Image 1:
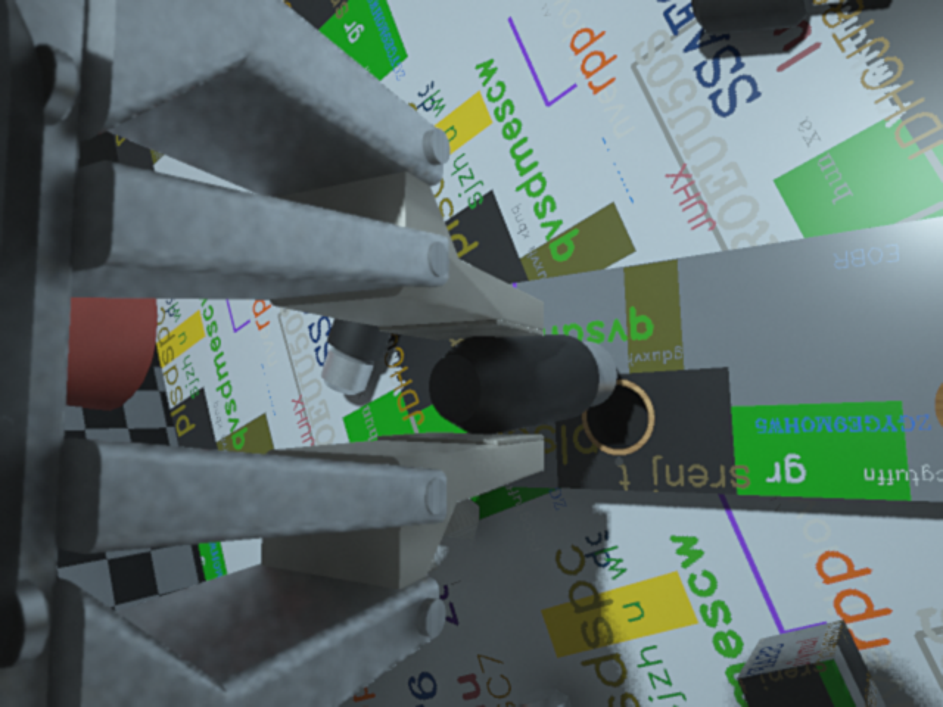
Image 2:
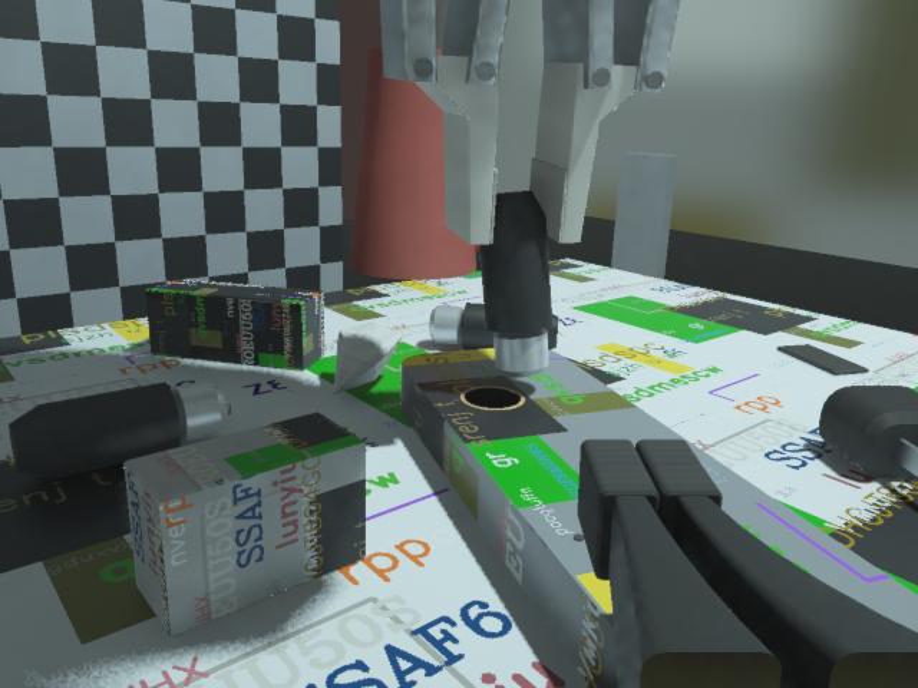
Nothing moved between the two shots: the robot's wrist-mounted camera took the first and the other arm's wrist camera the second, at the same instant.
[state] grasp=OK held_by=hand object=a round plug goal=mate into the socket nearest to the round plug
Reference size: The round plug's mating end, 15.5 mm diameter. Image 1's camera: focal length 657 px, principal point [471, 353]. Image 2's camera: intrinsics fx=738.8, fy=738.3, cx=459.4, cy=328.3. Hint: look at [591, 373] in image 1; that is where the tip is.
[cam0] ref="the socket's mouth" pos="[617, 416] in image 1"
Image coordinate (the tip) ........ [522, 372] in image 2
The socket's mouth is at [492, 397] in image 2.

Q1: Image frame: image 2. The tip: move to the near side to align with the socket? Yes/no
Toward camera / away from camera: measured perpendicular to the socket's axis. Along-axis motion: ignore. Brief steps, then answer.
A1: Image 2: tip at [522, 372], socket at [492, 397]
Image 1: tip at [591, 373], socket at [617, 416]
Let g be the gap along the axis, d the offset away from image 2's camera, and s the offset to the right in image 2
s ≈ 8.2 mm
In image 2 it looks 7.8 mm out along the axis: 0.93 g + 0.36 d - 0.01 s = 7.8
In image 1 it looks 5.4 mm out along the axis: 0.35 g + 0.85 d - 0.39 s = 5.4
Solving: g = 5.4 mm, d = 7.9 mm
So: yes
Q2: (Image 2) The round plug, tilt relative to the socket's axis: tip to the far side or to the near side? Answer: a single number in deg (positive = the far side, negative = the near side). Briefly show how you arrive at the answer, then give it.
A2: If it were straight, the round plug would be seen about 71° from end-on
It's seen about 74° from end-on
Its rear end leans 74 - 71 = 3° to the far side, so its tip points to the near side
So: -3
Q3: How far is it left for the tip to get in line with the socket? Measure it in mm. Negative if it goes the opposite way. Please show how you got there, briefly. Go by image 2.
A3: Tip at [522, 372], socket at [492, 397]
Gap along the axis ≈ 5.4 mm
Pushed straight in, it lands at [521, 389]
Its miss has a component of 28.8 px right
Scale that way ≈ 3.49 px/mm
Offset = 28.8 / 3.49 = 8.3 mm
So: 8.3
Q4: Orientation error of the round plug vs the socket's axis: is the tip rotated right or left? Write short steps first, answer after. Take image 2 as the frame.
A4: Tip at [522, 372]
50 mm back along its center line: [509, 197]
If it were straight, that would be at [532, 198]
The difference has a component of 22.9 px left
At about 3.67 px/mm, that's 22.9 / 3.67 = 6.2 mm
Its rear end leans asin(6.2 / 50) = 7° that way, so its tip points right
So: right
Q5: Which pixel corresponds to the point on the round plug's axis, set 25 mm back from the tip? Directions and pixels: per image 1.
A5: [534, 379]
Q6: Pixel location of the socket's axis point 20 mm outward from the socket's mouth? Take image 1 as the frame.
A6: [584, 418]
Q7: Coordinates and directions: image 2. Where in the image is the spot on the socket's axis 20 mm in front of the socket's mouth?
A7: [495, 329]
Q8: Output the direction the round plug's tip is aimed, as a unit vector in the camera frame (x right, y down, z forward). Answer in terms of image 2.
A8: [0.09, 0.97, 0.20]
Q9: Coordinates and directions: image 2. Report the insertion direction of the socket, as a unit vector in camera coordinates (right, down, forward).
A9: [-0.03, 0.96, 0.28]
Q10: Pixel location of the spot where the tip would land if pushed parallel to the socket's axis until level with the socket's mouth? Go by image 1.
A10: [600, 374]
